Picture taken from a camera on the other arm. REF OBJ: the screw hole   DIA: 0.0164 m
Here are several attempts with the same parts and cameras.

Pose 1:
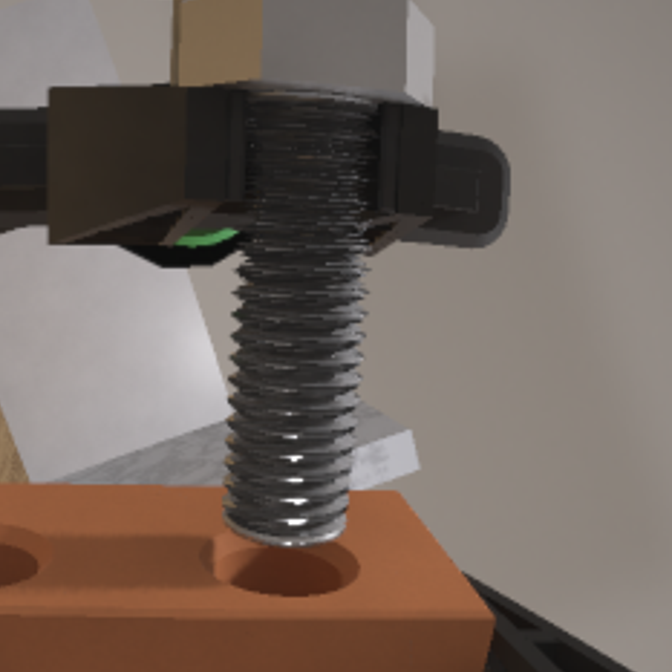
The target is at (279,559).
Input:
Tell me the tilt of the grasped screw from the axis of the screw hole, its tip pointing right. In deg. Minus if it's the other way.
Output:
0

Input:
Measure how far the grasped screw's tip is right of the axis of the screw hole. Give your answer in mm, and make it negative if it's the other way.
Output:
0.0

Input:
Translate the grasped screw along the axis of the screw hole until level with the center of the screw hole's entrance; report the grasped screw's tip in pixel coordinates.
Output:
(279,559)

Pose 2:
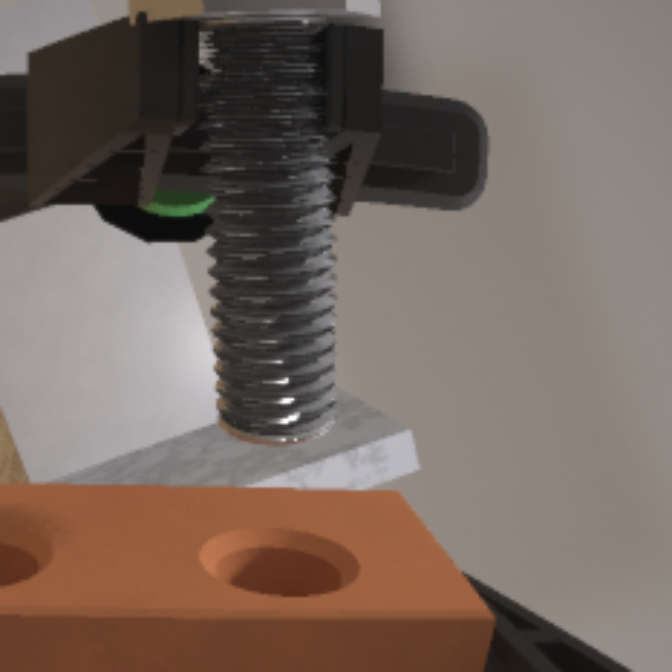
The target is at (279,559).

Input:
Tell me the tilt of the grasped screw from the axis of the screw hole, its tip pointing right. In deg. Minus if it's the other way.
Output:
5

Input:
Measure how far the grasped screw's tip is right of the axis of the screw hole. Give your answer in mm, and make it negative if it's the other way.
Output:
-1.9

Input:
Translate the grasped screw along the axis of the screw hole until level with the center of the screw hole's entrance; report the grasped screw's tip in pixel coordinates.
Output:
(268,527)

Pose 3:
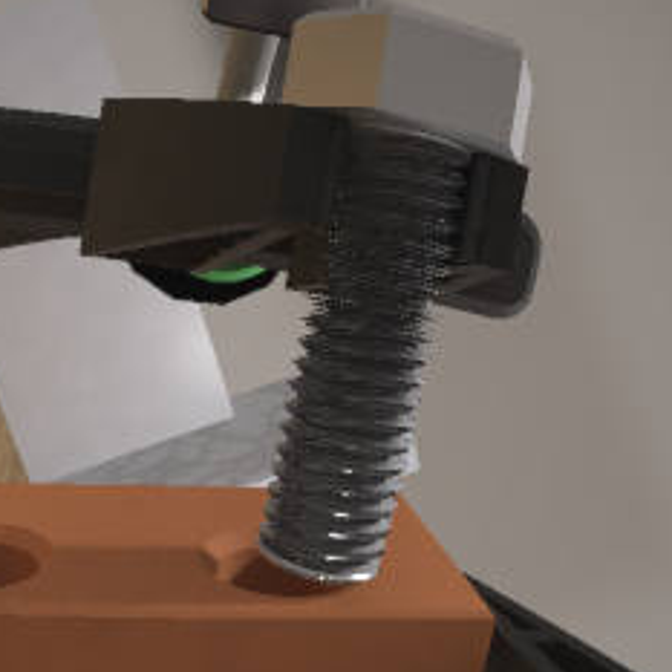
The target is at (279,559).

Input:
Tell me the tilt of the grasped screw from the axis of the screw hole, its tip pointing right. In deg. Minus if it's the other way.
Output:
-7

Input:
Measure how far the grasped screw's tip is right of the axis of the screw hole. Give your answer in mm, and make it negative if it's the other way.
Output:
4.5

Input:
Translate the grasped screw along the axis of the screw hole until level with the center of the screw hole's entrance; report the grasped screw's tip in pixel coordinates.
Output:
(314,572)

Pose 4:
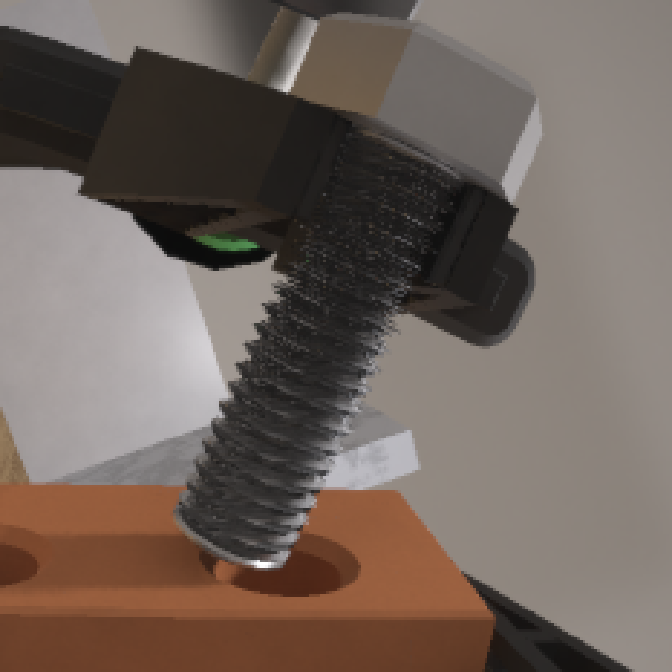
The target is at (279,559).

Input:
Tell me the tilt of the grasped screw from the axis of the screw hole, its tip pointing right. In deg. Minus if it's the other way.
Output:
-20

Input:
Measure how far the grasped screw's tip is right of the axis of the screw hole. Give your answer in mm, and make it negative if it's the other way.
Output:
-6.7

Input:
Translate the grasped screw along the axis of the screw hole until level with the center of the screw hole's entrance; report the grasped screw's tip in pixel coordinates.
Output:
(226,558)

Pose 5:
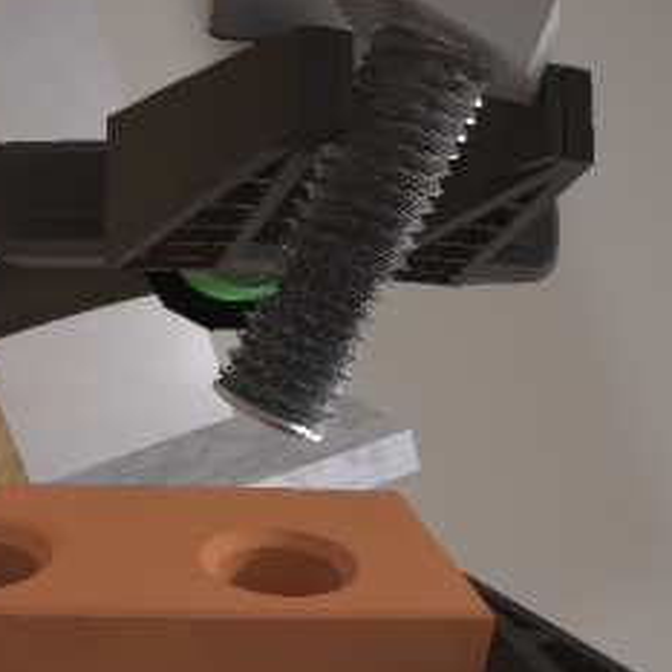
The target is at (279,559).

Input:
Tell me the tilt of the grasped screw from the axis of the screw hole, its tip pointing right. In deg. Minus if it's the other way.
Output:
-21

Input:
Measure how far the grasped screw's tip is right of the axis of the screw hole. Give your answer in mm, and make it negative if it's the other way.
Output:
-3.2

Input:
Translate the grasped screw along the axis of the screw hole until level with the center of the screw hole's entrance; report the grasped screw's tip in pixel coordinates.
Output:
(256,539)

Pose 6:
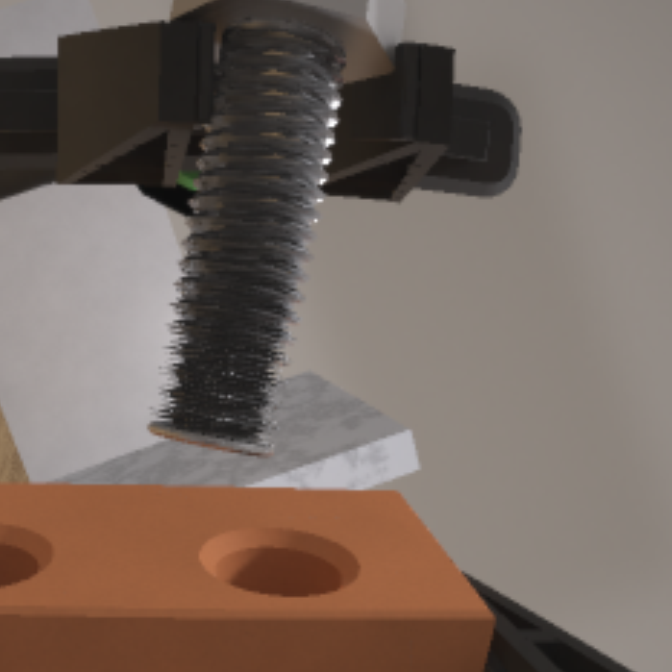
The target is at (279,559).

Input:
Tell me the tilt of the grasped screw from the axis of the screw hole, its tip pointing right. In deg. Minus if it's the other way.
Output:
-8

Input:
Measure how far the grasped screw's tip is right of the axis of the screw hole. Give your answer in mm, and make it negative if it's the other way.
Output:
-9.6

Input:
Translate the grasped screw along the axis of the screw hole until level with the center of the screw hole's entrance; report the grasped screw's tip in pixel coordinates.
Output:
(203,556)

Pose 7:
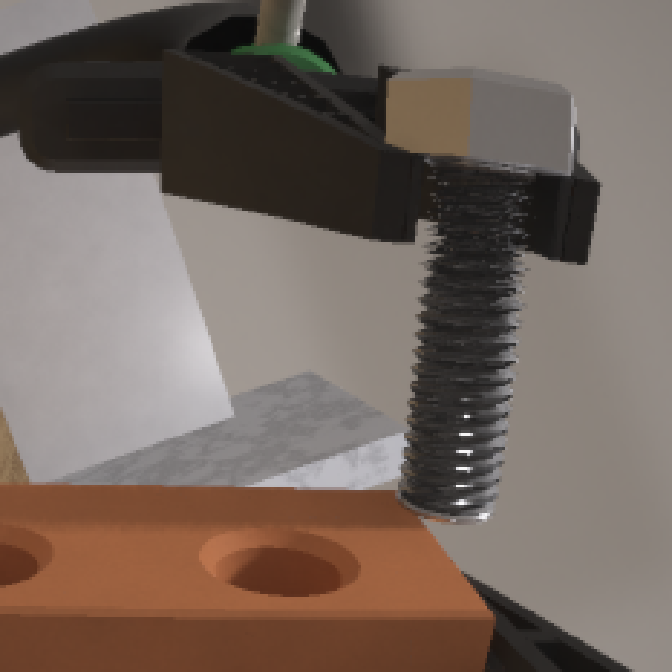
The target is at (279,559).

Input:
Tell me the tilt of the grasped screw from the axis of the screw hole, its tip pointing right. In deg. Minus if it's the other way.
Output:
0

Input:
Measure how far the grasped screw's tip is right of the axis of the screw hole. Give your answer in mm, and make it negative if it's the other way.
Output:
21.8

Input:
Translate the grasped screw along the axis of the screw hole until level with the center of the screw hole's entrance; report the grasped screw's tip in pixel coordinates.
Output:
(444,509)

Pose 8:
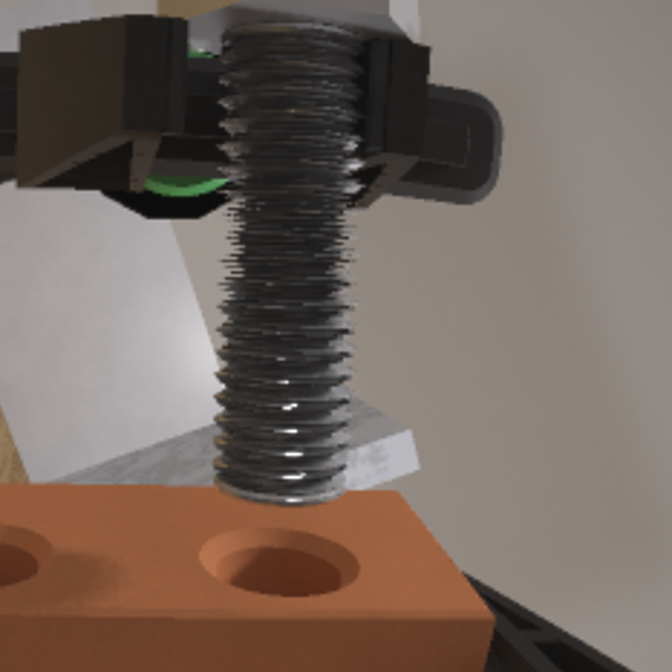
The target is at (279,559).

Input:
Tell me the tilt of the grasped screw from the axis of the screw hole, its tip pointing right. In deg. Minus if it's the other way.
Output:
1

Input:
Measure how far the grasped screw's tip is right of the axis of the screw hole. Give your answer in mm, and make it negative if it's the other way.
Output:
-0.9

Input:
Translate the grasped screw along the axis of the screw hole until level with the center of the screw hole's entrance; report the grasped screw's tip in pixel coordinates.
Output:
(270,576)
